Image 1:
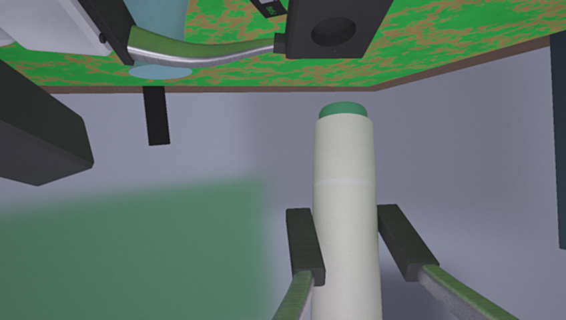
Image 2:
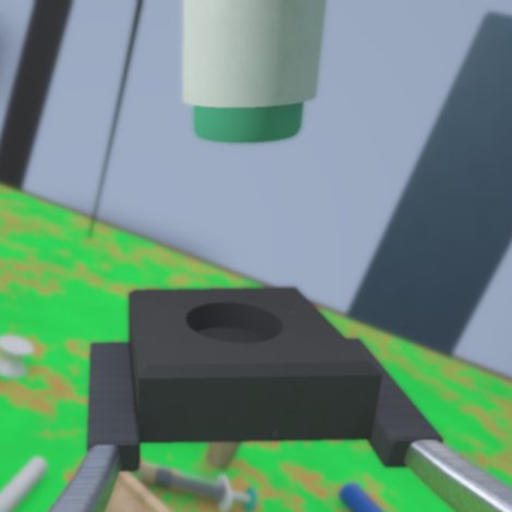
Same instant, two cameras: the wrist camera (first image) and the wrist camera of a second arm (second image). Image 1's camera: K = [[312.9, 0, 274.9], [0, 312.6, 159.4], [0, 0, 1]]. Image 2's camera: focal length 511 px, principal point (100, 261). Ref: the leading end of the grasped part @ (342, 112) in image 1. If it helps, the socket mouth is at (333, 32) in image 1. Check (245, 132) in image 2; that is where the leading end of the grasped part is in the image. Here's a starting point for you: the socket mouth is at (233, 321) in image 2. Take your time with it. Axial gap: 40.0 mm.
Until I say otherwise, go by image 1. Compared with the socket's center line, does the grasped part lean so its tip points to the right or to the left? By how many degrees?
right, 5°
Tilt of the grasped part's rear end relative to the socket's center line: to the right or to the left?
left
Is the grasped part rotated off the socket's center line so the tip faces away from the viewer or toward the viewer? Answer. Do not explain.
away
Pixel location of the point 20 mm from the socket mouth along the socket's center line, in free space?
(337, 71)
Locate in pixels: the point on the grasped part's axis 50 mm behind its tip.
(344, 232)
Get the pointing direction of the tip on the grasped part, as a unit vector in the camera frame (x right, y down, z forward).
[0.06, -0.95, 0.32]
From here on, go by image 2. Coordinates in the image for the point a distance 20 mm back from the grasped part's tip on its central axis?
(251, 18)
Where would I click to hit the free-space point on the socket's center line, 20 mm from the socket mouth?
(239, 232)
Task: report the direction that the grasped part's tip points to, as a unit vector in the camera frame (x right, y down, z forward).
[0.06, 0.91, 0.42]
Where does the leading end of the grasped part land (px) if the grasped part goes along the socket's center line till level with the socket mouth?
(232, 320)
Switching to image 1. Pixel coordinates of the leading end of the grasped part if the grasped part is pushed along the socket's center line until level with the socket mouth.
(333, 32)
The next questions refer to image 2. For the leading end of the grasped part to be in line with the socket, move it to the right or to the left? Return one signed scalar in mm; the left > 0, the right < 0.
-0.1
